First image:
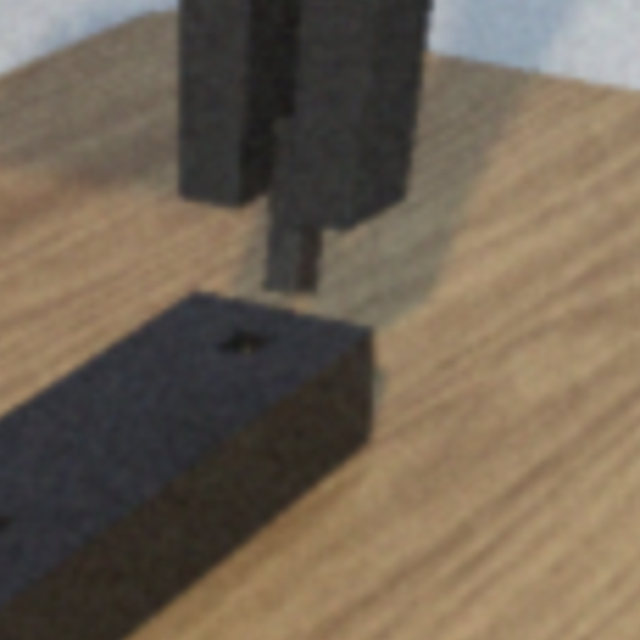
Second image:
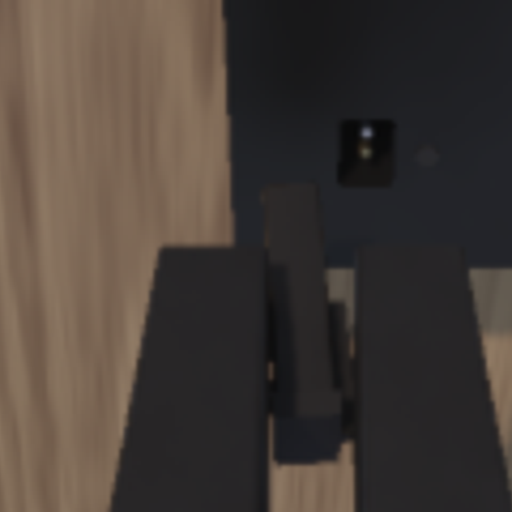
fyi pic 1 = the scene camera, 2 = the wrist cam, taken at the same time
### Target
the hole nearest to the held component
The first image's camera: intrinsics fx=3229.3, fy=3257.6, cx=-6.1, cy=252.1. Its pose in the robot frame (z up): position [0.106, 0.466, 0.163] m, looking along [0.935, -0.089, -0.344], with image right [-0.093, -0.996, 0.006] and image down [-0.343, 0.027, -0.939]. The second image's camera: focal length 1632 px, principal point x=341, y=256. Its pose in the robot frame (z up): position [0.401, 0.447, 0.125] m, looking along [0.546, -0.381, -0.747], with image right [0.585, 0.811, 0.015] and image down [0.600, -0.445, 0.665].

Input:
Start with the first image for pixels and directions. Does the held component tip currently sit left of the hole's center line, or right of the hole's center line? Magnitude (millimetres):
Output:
right, 5 mm
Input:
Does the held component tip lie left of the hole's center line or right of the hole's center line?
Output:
right
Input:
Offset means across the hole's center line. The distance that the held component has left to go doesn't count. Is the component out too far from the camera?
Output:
No
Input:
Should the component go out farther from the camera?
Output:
Yes
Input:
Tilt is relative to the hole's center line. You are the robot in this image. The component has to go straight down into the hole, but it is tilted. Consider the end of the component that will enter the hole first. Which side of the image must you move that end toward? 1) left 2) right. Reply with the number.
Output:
2
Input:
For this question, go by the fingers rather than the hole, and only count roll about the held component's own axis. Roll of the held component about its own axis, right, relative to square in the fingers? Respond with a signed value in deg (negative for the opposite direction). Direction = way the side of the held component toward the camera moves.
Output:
-1
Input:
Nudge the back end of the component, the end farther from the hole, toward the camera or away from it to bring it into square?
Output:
Toward the camera
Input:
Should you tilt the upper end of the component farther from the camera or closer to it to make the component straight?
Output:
closer
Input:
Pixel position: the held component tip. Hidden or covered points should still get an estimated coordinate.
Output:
x=289, y=292
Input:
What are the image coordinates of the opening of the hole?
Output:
x=245, y=342
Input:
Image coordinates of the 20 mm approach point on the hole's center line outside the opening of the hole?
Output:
x=250, y=188
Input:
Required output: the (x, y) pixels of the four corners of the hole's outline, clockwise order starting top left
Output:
x=214, y=348, x=241, y=329, x=276, y=337, x=249, y=355
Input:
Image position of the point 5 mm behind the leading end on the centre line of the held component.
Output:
x=294, y=251
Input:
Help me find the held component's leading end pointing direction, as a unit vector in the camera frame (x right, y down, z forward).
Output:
[-0.10, 0.99, 0.06]
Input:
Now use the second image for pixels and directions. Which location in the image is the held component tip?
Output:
x=291, y=205
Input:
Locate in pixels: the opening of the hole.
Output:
x=366, y=154
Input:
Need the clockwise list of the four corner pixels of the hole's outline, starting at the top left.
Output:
x=338, y=119, x=396, y=119, x=393, y=187, x=337, y=187
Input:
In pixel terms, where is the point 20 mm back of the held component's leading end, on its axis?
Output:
x=306, y=429
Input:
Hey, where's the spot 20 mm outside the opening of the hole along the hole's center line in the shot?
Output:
x=373, y=316
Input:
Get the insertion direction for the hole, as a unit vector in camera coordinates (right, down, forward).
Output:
[-0.01, -0.67, 0.75]
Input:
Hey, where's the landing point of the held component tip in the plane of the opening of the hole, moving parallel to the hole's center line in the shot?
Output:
x=292, y=142
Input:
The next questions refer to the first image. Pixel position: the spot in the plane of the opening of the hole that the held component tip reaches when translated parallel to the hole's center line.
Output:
x=287, y=355
